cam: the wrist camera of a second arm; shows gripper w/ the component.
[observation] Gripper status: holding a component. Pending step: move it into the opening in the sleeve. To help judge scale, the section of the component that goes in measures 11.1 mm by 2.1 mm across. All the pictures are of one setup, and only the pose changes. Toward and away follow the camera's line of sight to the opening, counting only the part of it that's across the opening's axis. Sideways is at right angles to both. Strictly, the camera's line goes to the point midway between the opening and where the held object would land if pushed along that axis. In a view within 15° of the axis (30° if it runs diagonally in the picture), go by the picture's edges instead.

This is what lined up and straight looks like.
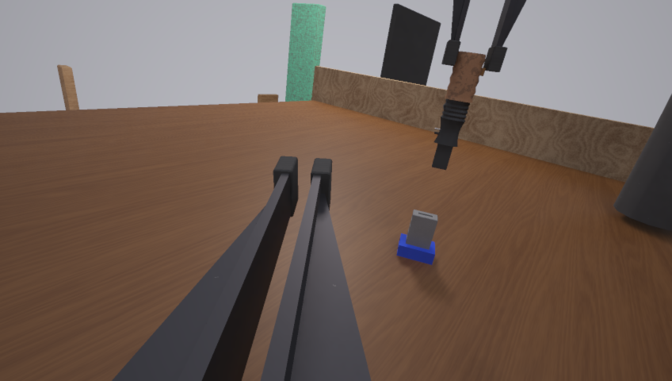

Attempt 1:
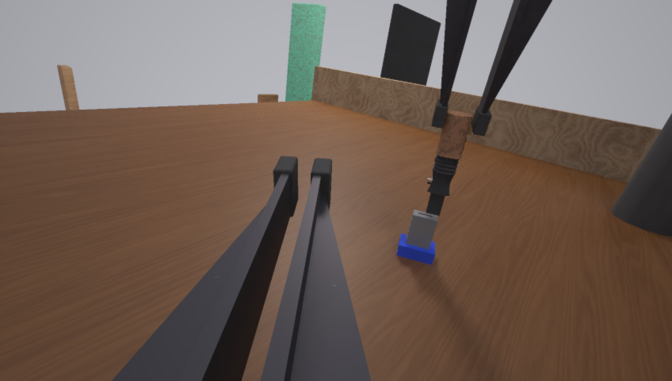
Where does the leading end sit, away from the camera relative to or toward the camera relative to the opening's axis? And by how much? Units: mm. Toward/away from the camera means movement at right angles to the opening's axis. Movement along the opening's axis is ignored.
away, 2.3 mm
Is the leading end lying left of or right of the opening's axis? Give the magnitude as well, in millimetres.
right, 5.1 mm
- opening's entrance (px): (425, 214)

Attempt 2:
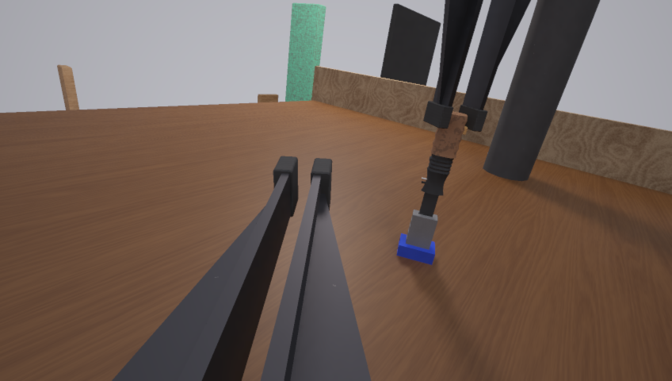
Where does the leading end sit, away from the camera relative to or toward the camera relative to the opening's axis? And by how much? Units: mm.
toward, 0.1 mm
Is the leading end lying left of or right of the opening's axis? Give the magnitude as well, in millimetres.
right, 0.1 mm
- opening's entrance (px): (425, 214)

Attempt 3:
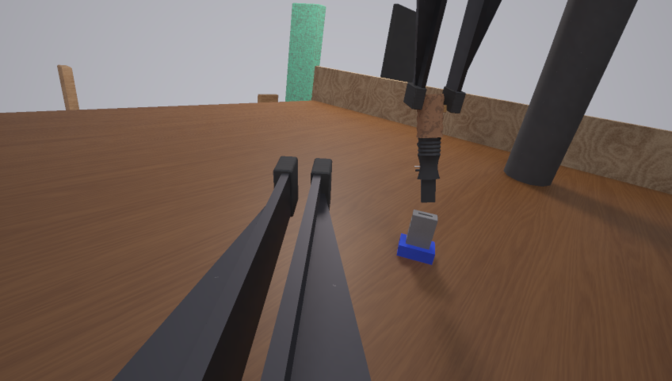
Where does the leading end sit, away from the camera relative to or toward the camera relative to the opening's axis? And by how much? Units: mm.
toward, 3.8 mm
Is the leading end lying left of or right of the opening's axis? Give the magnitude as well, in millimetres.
left, 0.9 mm
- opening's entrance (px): (425, 214)
